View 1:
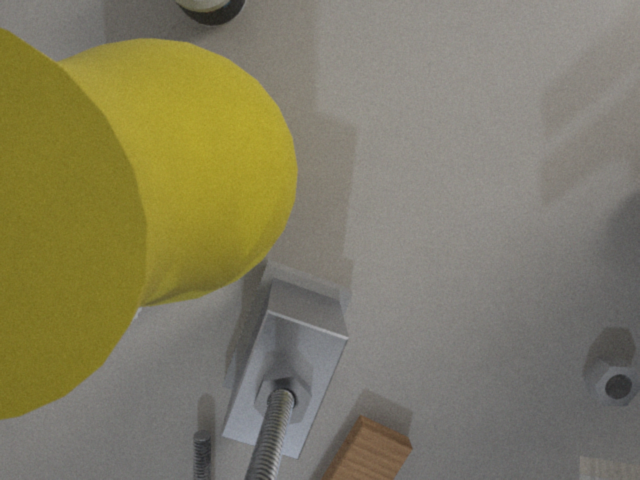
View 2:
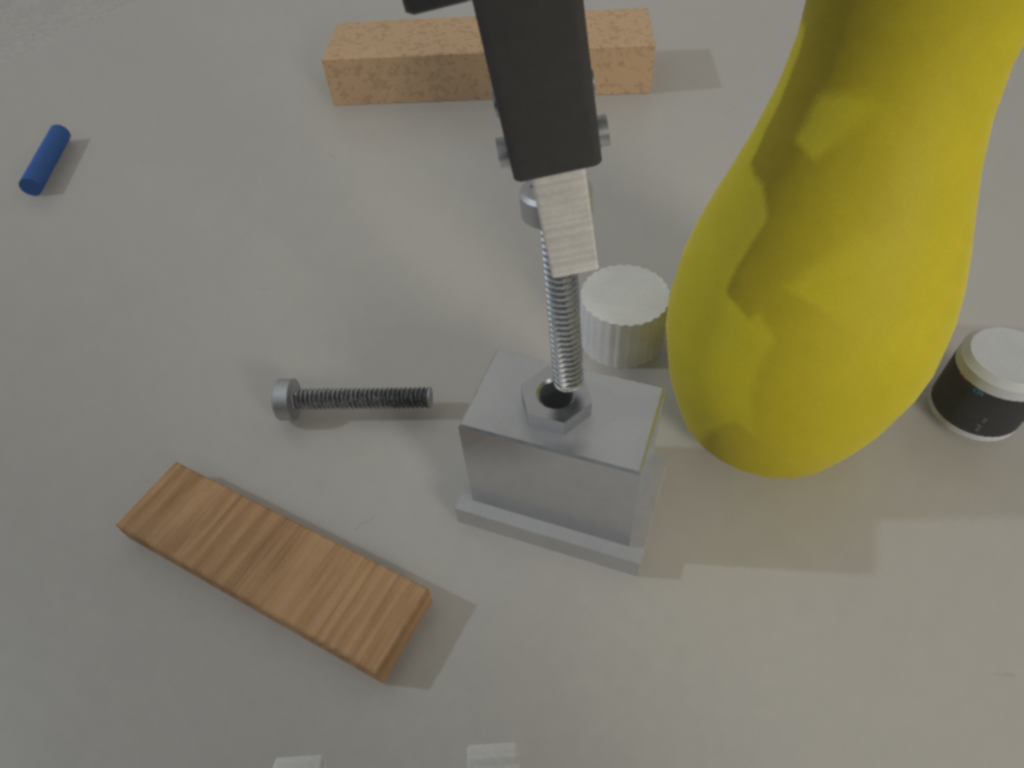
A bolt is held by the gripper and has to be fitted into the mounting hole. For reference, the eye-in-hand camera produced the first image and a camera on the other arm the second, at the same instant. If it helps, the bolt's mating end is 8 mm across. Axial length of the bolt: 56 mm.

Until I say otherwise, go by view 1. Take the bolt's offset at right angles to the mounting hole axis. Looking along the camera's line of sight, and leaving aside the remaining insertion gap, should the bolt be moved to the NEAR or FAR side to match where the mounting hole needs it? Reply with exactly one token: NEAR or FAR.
FAR
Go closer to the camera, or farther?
Farther.
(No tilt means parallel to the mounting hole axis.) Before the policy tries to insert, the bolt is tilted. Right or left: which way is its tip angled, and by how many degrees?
Right, 7.0 degrees
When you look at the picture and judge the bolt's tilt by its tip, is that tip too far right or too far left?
The tip is too far right.
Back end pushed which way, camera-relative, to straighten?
Toward the camera.
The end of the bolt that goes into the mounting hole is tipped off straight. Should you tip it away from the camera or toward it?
away
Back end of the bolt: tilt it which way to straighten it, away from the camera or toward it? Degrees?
Toward the camera, 3.3°
